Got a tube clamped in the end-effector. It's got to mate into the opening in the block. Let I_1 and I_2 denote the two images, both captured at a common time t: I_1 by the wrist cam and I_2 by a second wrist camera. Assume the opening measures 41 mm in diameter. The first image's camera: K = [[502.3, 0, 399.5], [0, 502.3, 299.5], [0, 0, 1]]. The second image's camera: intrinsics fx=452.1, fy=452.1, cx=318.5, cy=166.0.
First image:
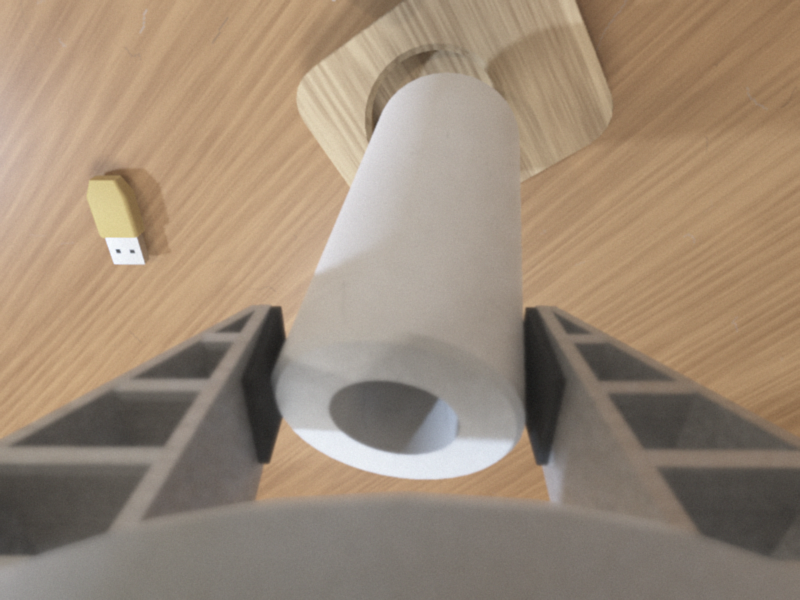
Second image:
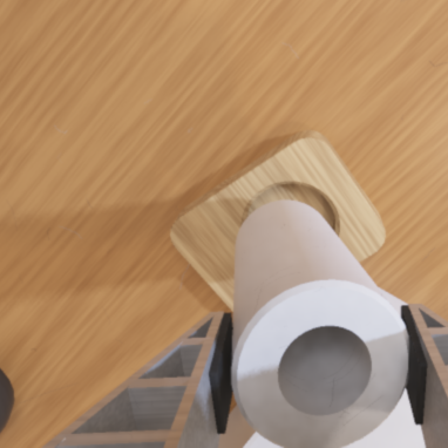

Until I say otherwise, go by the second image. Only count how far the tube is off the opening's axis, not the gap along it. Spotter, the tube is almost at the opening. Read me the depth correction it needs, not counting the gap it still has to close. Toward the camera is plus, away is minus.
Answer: -1 mm

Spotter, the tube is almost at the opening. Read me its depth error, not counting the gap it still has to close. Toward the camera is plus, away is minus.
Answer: +1 mm

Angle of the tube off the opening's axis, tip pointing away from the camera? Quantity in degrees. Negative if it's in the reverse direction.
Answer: +13

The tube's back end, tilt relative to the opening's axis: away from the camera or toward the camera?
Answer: toward

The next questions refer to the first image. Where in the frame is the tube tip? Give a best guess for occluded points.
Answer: (446, 145)

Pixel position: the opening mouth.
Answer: (436, 123)

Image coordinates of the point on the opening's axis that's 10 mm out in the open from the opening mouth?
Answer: (437, 131)

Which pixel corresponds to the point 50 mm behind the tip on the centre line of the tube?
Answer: (424, 259)

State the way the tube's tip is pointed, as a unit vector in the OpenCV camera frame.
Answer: [0.16, -0.69, 0.70]

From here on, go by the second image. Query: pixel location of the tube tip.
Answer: (284, 247)

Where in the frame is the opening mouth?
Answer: (290, 227)

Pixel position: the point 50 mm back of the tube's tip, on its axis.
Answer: (301, 297)

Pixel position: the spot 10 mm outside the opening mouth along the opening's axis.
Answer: (290, 237)

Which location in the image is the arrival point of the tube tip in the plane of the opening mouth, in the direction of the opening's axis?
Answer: (286, 224)

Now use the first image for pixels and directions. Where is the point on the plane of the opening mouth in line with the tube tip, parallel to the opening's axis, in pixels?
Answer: (441, 127)

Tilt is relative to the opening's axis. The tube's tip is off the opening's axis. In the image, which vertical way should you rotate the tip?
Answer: Down

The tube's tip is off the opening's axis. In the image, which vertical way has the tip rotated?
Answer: Up
